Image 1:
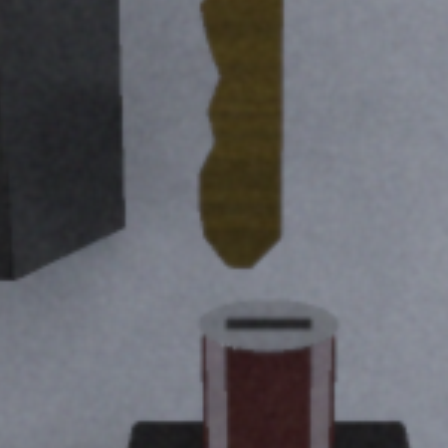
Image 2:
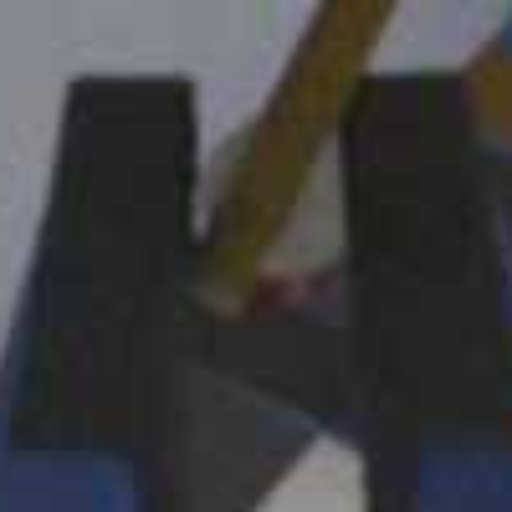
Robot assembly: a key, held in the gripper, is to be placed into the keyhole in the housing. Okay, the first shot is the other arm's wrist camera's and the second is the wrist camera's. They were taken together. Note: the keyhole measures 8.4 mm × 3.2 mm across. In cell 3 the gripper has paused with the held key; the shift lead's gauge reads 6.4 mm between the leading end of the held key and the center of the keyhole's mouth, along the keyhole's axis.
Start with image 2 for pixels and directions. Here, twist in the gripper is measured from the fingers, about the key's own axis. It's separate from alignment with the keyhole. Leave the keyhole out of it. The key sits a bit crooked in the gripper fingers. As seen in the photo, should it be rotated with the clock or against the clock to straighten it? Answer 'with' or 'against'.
against

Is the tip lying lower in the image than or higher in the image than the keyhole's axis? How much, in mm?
2.5 mm lower

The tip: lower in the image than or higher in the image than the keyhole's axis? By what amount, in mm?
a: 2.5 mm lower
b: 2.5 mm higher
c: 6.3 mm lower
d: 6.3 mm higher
a

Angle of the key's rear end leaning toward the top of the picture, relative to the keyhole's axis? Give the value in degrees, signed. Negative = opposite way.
-1

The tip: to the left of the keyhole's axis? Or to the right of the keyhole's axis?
left

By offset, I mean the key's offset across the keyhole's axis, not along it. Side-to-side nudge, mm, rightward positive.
0.8 mm
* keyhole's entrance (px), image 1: [268, 323]
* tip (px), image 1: [240, 263]
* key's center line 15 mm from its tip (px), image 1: [239, 107]
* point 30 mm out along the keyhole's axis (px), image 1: [268, 5]
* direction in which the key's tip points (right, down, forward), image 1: [0.00, 0.90, 0.44]
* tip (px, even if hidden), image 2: [271, 210]
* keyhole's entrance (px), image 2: [280, 194]
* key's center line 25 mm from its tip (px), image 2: [291, 155]
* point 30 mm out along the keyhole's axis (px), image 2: [282, 115]
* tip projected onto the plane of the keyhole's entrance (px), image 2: [271, 224]
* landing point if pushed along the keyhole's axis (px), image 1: [241, 325]
